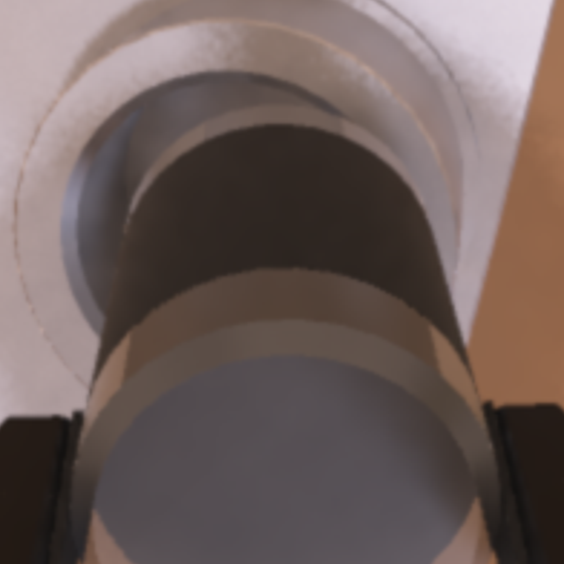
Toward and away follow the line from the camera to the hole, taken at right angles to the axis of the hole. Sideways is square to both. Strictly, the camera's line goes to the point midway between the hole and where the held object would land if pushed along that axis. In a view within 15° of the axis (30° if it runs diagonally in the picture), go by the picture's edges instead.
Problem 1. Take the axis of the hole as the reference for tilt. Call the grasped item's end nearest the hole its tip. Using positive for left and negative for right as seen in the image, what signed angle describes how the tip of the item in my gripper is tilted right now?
9°
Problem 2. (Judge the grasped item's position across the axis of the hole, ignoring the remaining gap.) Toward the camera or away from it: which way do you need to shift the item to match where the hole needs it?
Away
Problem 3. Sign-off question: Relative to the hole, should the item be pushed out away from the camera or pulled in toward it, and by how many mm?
Out away from the camera, 3.5 mm
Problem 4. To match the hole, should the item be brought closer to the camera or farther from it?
Farther
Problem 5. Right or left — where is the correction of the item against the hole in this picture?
Left
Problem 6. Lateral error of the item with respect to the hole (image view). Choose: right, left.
Right
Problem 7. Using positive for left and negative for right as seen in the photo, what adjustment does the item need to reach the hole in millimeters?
+4.9 mm
